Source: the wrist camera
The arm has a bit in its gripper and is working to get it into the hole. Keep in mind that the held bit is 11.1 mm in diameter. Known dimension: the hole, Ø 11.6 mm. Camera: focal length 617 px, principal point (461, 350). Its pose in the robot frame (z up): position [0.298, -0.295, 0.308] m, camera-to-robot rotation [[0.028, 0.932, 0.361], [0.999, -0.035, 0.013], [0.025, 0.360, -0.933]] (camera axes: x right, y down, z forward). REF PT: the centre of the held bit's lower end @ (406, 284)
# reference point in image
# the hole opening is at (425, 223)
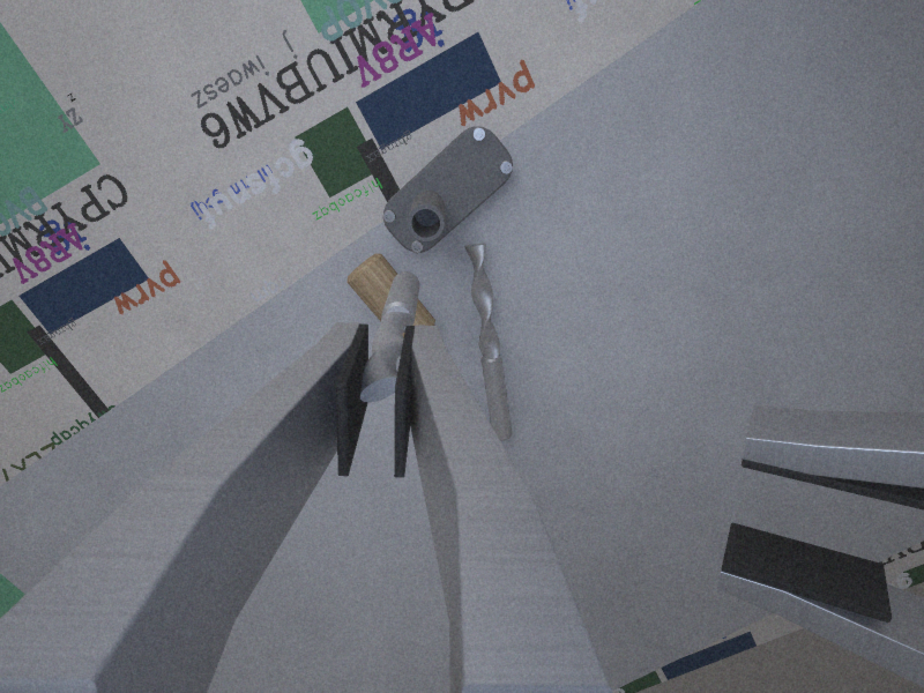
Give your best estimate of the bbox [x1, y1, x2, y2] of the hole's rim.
[411, 209, 440, 237]
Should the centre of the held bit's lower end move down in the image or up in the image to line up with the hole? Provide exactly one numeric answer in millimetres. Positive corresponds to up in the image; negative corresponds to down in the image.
+23.2
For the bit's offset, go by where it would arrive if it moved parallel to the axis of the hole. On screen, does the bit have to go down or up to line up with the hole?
Up
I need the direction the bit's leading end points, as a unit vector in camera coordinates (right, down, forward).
[-0.03, -0.34, 0.94]
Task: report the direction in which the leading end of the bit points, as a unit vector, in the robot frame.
[0.03, 0.00, -1.00]
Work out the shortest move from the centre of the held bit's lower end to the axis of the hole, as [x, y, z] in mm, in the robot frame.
[-23.0, 8.8, 0.0]
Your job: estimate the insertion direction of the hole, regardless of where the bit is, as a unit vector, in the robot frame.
[0.00, 0.00, -1.00]
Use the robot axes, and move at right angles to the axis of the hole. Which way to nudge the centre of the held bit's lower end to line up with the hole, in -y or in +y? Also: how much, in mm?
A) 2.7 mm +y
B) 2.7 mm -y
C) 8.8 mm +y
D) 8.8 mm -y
C
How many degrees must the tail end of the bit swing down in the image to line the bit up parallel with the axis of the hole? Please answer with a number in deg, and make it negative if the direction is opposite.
+1
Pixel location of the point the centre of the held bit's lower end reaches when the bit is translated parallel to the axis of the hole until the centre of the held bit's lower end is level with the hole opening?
(407, 279)
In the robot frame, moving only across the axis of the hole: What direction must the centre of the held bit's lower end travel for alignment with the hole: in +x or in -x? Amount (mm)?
-x, 23.0 mm
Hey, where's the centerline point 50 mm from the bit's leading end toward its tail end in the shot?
(397, 319)
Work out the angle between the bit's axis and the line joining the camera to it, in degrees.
14°
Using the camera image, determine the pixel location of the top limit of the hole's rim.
(425, 209)
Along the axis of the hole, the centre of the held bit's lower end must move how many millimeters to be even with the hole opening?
Can't tell exactly when looking along the axis: roughly 0 to 12 mm. A look from the side would help.
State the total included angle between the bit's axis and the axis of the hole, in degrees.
1°
